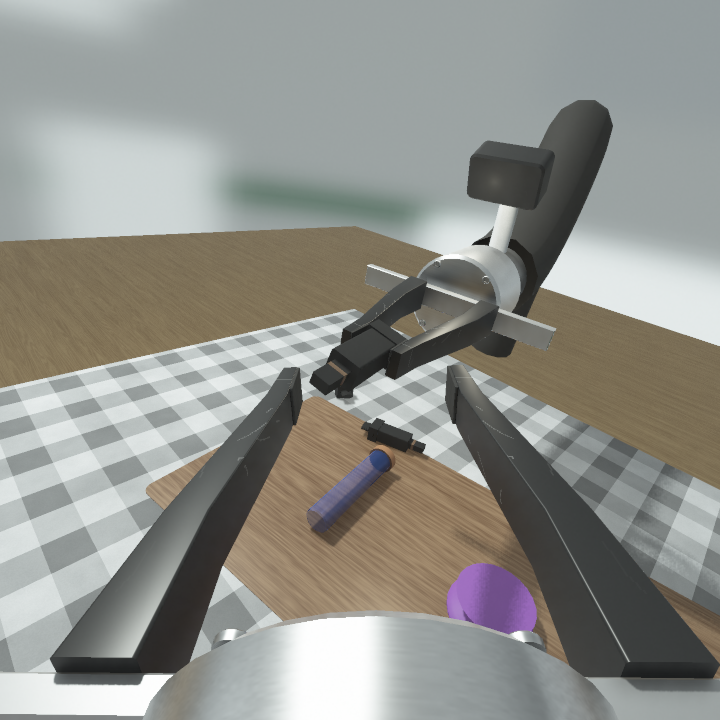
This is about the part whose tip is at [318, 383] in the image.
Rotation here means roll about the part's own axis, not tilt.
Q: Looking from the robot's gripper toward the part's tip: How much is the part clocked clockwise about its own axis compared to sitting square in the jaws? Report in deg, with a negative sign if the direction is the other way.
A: -14

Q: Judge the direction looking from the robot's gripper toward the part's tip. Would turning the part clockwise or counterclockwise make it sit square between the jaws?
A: clockwise

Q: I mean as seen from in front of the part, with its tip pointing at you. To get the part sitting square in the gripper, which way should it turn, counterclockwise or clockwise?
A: counterclockwise
